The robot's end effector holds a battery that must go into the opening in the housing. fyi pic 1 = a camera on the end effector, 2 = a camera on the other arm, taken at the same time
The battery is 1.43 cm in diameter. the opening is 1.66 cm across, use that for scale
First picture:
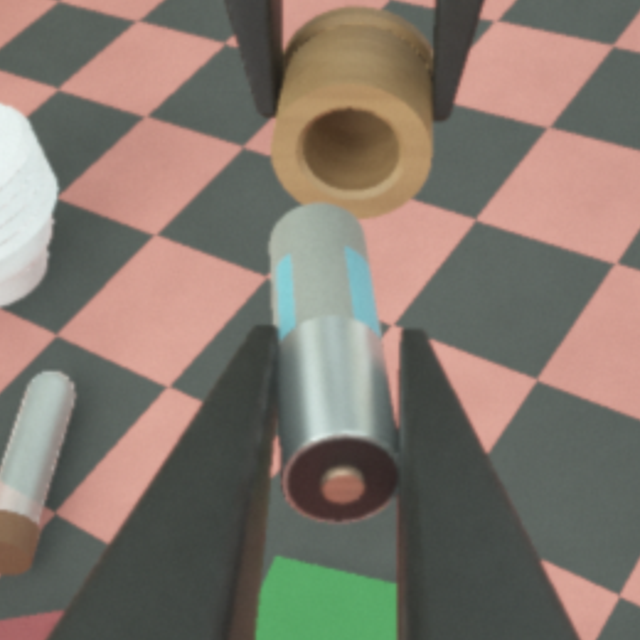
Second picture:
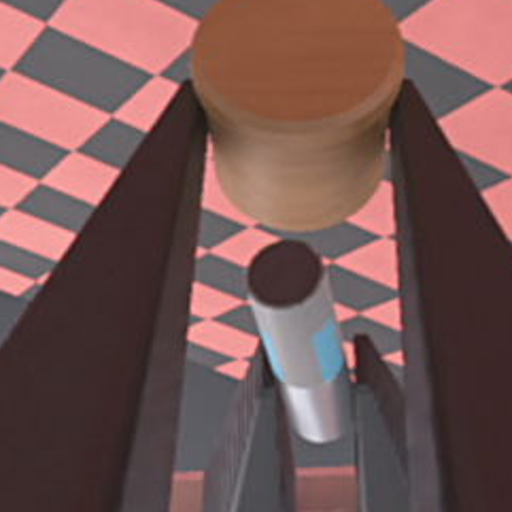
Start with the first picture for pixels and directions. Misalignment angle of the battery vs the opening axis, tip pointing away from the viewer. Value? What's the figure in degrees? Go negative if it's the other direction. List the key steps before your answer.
If it were straight, the battery would be seen about 37° from end-on
It's seen about 33° from end-on
Its back end leans 37 - 33 = 4° toward the viewer, so its tip points away from the viewer
So: 4

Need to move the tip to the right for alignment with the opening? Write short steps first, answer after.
Tip at [317, 242], opening at [351, 154]
Gap along the axis ≈ 29.9 mm
Pushed straight in, it lands at [332, 137]
Its miss has a component of 20.8 px to the left
Scale that way ≈ 5.93 px/mm
Offset = 20.8 / 5.93 = 3.5 mm
So: Yes

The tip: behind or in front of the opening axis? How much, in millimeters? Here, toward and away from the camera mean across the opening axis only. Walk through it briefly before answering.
The first picture: tip at [317, 242], opening at [351, 154]
The second picture: tip at [284, 272], opening at [299, 155]
Let g be the gap along the axis, d the offset away from the first picture's camera, and s the offset to the right in the first picture
s ≈ -3.5 mm
In the first picture it looks 13.6 mm out along the axis: 0.54 g + 0.84 d + 0.01 s = 13.6
In the second picture it looks 20.0 mm out along the axis: 0.58 g - 0.81 d - 0.07 s = 20.0
Solving: g = 29.9 mm, d = -3.0 mm
So: 3.0 mm in front

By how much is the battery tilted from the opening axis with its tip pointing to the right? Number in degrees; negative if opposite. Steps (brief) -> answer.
Tip at [317, 242]
50 mm back along its center line: [342, 480]
If it were straight, that would be at [283, 498]
The difference has a component of 56.7 px to the right
At about 8.66 px/mm, that's 56.7 / 8.66 = 6.5 mm
Its back end leans asin(6.5 / 50) = 7° that way, so its tip points to the left
So: -7
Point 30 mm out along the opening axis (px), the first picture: [339, 261]
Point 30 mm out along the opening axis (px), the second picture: [302, 255]
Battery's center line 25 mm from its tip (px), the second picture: [305, 345]
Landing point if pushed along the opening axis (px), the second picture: [279, 173]

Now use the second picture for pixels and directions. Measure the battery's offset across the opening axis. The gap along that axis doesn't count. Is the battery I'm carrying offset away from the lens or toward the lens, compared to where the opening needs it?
It's offset toward the lens.

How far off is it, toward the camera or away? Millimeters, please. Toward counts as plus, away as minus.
+3.2 mm
